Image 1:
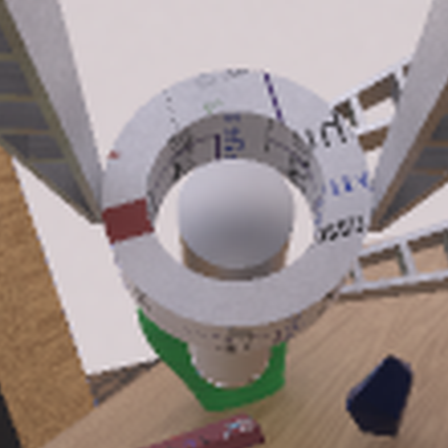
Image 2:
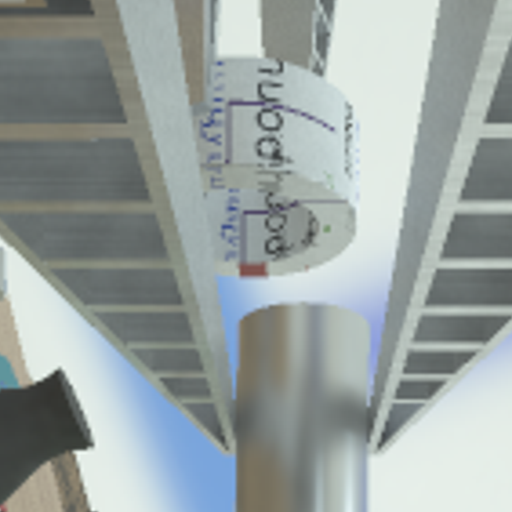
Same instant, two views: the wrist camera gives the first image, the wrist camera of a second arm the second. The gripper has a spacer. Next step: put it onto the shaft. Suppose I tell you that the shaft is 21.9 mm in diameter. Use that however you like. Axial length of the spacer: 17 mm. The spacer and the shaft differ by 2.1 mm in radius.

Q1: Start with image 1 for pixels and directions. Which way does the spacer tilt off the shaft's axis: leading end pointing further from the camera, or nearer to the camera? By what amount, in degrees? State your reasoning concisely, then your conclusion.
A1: Leading end at (234, 234)
10 mm back along its center line: (235, 212)
If it were straight, that would be at (235, 212)
The difference has a component of 0.4 px further from the camera
At about 6.29 px/mm, that's 0.4 / 6.29 = 0.1 mm
Its back end leans asin(0.1 / 10) = 1° that way, so its leading end points nearer to the camera
Final answer: Nearer, 1 degree
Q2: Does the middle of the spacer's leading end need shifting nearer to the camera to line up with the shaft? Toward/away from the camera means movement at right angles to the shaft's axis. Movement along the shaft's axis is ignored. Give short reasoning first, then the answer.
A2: Image 1: leading end at (234, 234), shaft at (235, 211)
Image 2: leading end at (243, 229), shaft at (303, 328)
Let g be the gap along the axis, d the offset away from image 1's camera, and s the offset to the right in image 1
s ≈ -0.1 mm
In image 1 it looks -3.7 mm out along the axis: 0.35 g + 0.94 d = -3.7
In image 2 it looks 16.3 mm out along the axis: 0.93 g + 0.11 d + 0.34 s = 16.3
Solving: g = 18.9 mm, d = -11.0 mm
Final answer: No
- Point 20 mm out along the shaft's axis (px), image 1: (237, 167)
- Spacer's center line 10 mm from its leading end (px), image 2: (244, 172)
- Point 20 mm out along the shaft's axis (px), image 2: (304, 211)
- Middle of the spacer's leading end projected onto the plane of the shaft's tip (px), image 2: (242, 336)
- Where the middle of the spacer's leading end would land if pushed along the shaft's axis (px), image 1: (233, 268)
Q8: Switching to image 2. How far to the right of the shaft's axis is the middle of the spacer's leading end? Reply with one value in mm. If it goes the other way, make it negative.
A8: -10.2
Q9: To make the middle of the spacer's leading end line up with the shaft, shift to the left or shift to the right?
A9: Right
